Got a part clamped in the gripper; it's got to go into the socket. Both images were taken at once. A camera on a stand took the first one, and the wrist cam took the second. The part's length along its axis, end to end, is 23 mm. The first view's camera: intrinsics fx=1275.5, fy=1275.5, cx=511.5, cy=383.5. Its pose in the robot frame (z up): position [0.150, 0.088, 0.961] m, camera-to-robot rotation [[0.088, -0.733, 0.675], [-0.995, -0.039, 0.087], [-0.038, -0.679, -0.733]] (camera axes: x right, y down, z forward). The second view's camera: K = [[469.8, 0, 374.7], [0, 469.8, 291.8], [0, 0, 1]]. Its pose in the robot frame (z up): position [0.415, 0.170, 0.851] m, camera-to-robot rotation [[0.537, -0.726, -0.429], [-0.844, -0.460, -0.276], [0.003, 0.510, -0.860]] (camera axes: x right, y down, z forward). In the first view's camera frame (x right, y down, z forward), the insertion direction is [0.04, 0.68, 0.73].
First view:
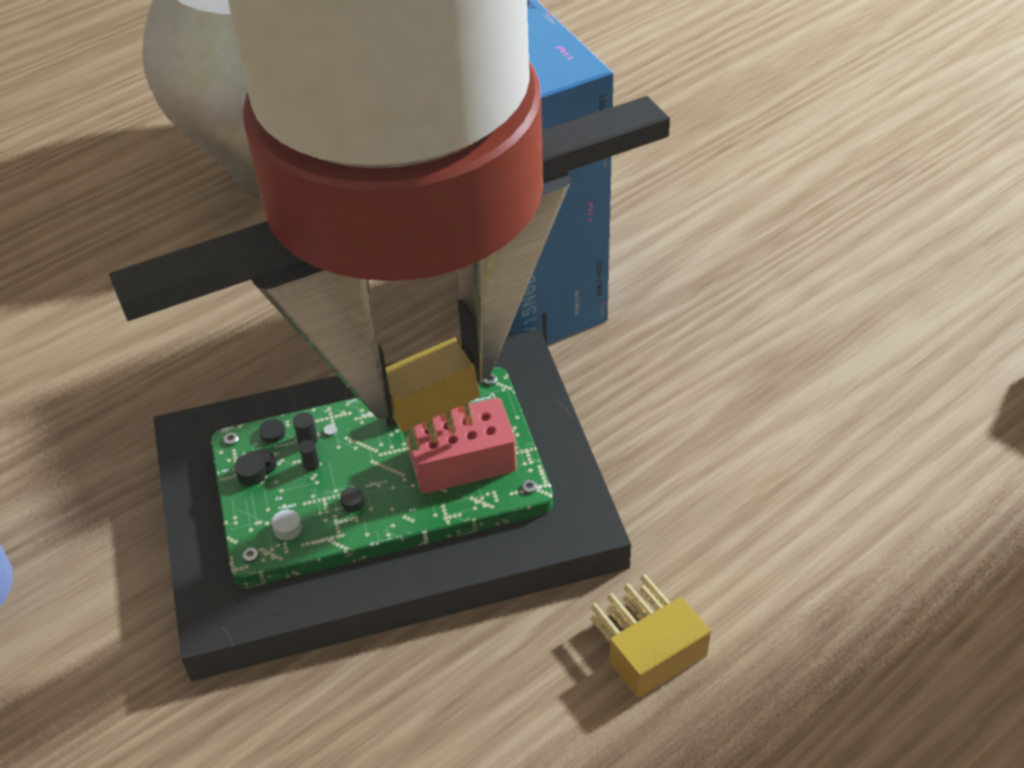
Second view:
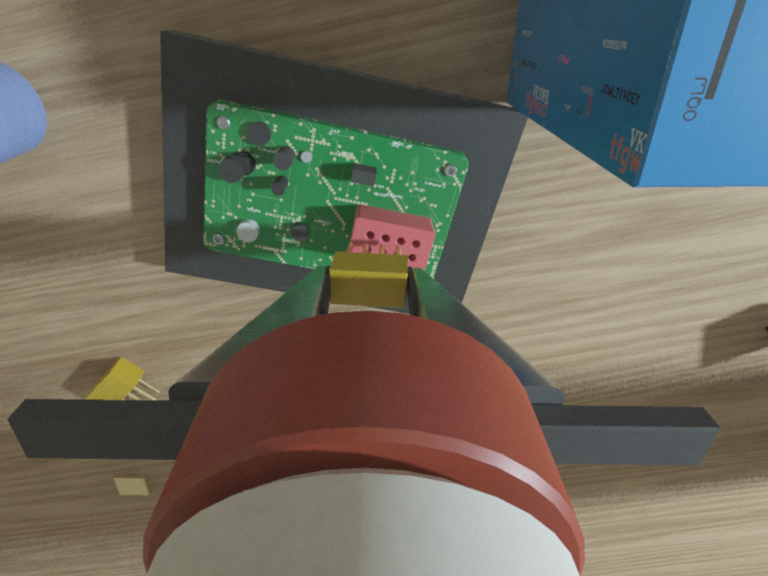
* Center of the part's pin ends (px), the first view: [439, 428]
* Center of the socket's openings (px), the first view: [459, 430]
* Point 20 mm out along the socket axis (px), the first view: [453, 377]
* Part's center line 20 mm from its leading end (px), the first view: [426, 377]
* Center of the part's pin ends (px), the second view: [374, 253]
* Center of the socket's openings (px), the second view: [391, 247]
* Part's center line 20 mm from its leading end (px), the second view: [368, 284]
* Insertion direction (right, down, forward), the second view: [0.00, -0.51, 0.86]
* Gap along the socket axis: 4 mm
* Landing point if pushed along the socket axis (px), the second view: [374, 248]
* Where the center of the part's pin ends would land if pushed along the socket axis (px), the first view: [440, 439]
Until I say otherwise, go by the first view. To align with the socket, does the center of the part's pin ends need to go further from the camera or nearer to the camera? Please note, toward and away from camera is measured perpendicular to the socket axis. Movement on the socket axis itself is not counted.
Further
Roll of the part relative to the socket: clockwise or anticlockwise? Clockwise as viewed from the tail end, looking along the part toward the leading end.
Anticlockwise
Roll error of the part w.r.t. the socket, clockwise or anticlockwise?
Anticlockwise
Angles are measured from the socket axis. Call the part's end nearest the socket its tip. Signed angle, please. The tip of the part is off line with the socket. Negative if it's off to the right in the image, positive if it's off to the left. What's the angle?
-4.3°
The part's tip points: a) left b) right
b
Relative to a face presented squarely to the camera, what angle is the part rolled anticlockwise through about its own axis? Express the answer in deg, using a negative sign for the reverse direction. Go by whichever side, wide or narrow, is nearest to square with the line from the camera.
13.8
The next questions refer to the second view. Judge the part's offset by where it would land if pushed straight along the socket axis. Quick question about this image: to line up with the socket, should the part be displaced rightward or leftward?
It should be displaced rightward.
